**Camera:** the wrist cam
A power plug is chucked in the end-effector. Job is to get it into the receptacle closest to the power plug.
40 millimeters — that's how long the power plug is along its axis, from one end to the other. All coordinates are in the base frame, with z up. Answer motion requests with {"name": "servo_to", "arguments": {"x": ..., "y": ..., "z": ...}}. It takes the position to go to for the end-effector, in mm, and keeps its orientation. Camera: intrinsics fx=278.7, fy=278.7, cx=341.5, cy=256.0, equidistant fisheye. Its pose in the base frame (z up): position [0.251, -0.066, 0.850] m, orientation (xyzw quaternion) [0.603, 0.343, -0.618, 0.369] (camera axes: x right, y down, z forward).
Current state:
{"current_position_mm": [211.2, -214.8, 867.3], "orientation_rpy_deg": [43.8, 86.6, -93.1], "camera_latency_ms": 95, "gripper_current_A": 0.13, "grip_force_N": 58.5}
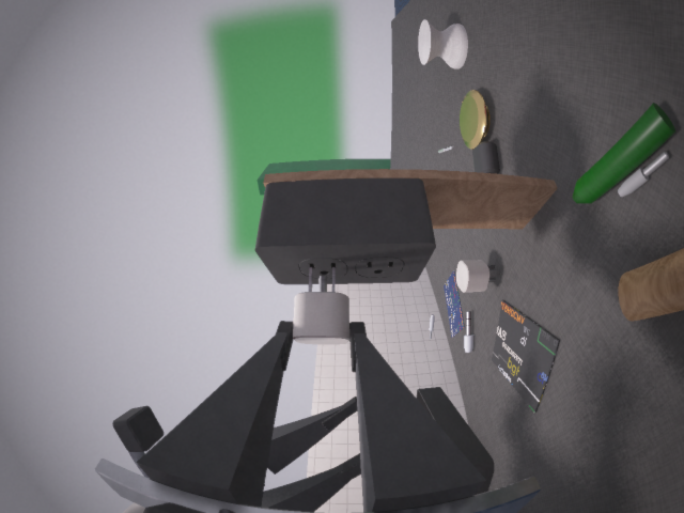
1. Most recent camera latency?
95 ms
